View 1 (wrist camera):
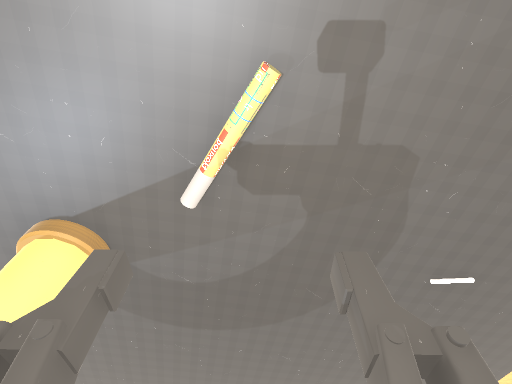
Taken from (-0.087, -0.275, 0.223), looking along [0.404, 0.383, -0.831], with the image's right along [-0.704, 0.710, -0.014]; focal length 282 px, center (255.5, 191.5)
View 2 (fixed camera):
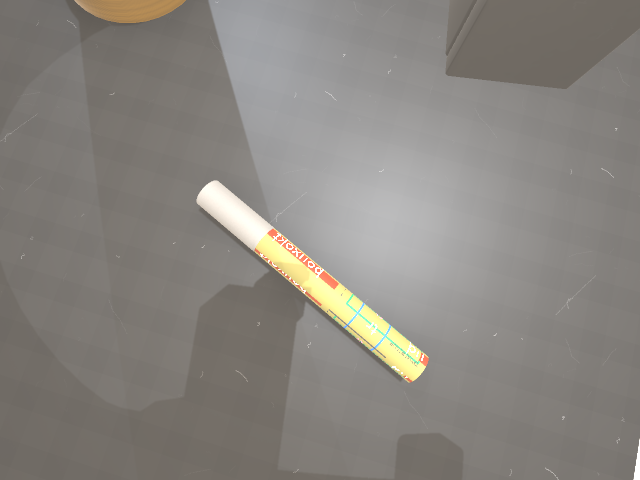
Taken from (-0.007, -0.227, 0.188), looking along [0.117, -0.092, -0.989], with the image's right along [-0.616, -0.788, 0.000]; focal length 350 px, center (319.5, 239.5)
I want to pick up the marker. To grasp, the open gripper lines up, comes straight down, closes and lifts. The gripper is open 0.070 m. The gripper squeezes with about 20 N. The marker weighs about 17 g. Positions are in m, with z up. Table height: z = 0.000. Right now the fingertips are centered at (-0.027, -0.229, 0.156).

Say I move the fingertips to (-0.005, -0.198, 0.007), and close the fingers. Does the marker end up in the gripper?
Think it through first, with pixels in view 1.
Open fingertips: (215, 159) and (296, 160)
Their height above the table: 0.007 m
Way in: a finger hits the marker at (211, 167).
Answer: No.
